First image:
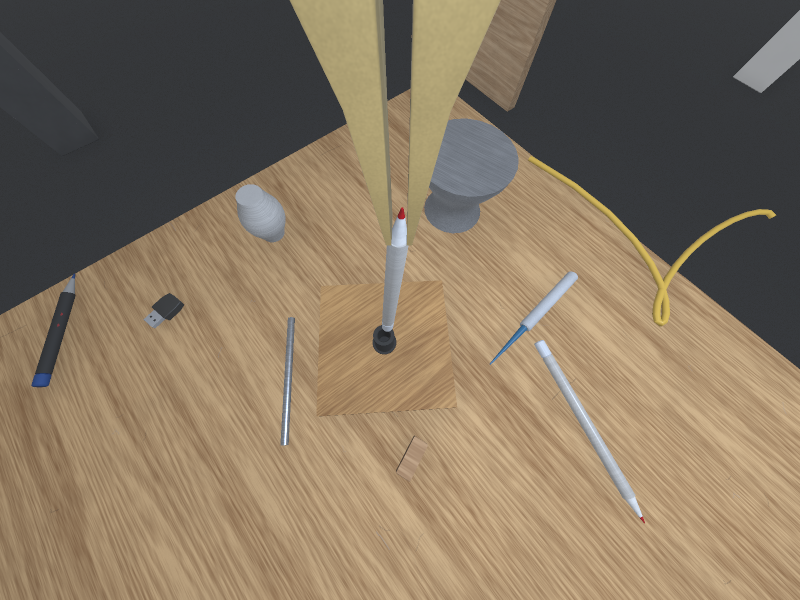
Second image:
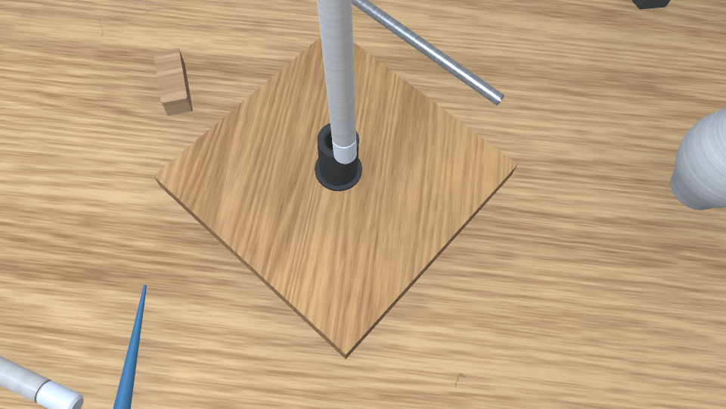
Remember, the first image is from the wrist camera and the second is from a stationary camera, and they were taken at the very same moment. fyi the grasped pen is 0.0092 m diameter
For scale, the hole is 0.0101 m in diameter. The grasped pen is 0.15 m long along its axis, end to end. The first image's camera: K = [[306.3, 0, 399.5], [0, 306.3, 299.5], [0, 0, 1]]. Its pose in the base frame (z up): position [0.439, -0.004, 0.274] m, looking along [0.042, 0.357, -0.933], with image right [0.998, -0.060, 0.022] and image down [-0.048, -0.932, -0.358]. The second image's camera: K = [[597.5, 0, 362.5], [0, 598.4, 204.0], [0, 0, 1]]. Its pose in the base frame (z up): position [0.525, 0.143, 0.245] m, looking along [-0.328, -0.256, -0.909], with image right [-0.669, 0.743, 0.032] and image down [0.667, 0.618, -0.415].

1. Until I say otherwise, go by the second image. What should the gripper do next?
Swing the grasped pen's tail end 2° right, pivoting on its lower end. Move the grasped pen 2.9 mm left and 7.2 mm farther from the camera. Then slide it straight in.
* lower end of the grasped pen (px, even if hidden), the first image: (387, 326)
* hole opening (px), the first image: (383, 335)
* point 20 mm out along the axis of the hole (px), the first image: (382, 328)
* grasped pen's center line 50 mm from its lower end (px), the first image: (390, 305)
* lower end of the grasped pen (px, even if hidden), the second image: (345, 154)
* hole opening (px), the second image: (338, 139)
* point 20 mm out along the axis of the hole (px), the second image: (337, 111)
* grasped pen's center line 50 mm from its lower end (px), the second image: (340, 82)
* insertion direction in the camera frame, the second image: [-0.03, 0.42, 0.91]
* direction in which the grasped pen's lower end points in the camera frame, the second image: [0.01, 0.38, 0.92]
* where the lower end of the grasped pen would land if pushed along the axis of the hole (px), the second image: (345, 155)
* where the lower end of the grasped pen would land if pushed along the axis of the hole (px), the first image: (387, 326)

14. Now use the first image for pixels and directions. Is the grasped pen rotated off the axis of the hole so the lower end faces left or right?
left

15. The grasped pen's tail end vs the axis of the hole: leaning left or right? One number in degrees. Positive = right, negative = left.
3

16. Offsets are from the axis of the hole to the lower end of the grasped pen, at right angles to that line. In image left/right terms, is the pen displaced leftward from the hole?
No

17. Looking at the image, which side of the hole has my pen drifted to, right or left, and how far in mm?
Right, 3.6 mm
